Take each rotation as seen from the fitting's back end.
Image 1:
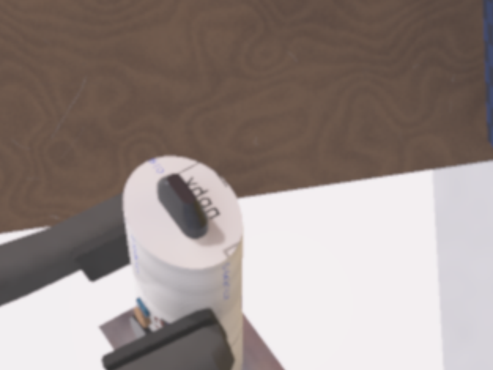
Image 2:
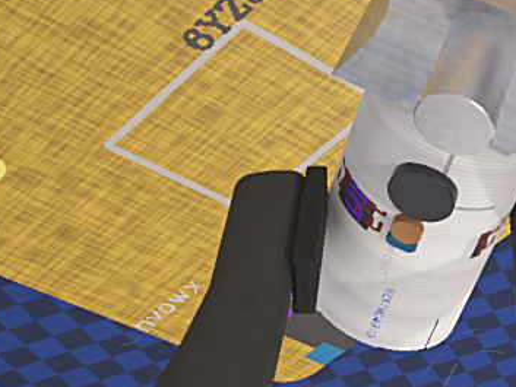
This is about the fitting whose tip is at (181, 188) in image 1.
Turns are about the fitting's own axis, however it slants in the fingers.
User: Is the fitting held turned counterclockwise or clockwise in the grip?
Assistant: clockwise

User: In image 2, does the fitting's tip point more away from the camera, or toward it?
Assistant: away

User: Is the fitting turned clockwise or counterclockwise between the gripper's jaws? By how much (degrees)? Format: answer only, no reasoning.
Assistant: 17 degrees clockwise
